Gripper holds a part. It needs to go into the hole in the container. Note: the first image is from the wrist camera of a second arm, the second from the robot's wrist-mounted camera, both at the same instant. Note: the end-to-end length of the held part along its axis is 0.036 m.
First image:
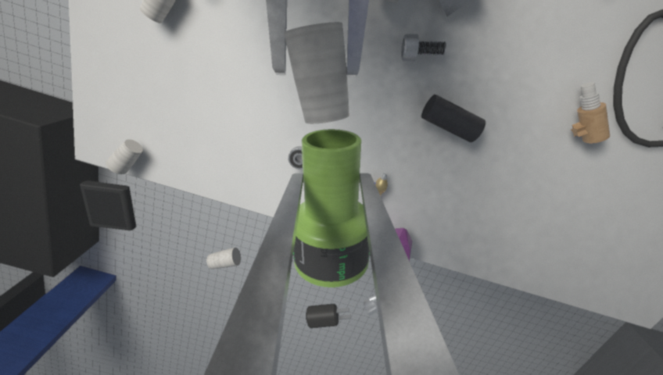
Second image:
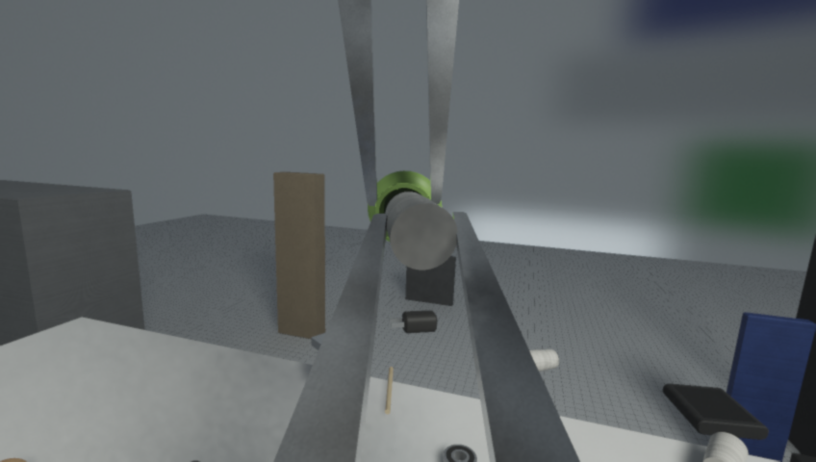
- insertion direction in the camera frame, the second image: [0.00, -0.11, 0.99]
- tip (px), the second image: (408, 214)
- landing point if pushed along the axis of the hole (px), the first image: (327, 138)
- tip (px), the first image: (327, 118)
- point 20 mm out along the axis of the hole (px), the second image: (403, 216)

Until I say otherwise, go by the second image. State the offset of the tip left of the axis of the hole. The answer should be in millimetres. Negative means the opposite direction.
-1.8

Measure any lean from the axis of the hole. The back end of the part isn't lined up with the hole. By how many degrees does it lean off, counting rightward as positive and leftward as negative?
+9°

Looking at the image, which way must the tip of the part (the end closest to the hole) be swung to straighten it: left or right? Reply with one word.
right
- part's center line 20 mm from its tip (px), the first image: (319, 70)
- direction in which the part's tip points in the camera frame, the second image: [-0.15, -0.26, 0.95]
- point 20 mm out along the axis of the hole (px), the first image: (331, 93)
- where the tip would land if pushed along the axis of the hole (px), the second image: (408, 213)

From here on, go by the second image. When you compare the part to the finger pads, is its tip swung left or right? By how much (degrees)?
10 degrees left
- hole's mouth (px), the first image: (331, 138)

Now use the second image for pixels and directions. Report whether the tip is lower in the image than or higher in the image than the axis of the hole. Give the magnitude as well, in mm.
0.0 mm
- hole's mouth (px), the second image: (404, 212)
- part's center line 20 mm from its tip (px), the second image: (416, 226)

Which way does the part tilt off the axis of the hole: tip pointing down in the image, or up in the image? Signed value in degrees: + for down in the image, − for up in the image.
-9

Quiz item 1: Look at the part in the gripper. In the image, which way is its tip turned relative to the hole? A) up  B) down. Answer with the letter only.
A

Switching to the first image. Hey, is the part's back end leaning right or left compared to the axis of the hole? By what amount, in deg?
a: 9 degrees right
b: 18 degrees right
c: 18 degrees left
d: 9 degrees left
d

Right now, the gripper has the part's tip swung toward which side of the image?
Right
